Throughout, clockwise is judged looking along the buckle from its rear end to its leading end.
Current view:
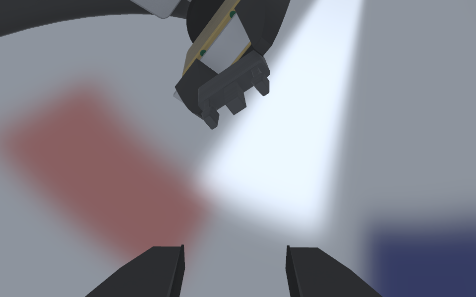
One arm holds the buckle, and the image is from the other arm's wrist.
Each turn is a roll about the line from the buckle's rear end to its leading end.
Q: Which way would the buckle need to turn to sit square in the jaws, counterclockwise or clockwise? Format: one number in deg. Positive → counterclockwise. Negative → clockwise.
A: -16.8
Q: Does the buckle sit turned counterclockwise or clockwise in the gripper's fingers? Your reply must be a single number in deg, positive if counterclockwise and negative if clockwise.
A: 16.8
